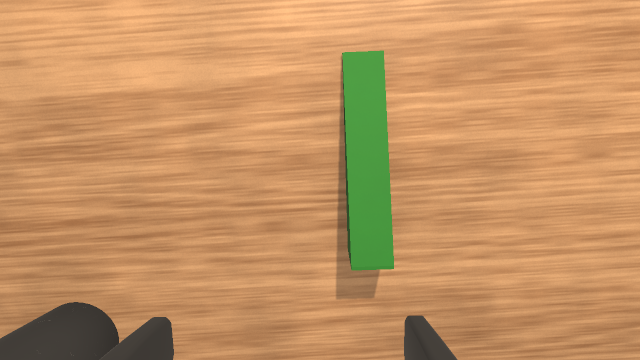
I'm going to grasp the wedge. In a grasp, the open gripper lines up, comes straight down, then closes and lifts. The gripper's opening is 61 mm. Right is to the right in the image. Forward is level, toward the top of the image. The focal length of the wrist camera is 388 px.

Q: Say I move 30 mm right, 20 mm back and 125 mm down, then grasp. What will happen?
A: It's held firmly, and lifts cleanly.

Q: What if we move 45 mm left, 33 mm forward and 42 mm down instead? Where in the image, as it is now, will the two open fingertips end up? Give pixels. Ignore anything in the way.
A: (83, 183) and (255, 181)

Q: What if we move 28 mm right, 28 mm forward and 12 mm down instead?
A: (280, 221) and (498, 219)

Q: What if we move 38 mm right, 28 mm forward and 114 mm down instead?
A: (320, 166) and (433, 165)
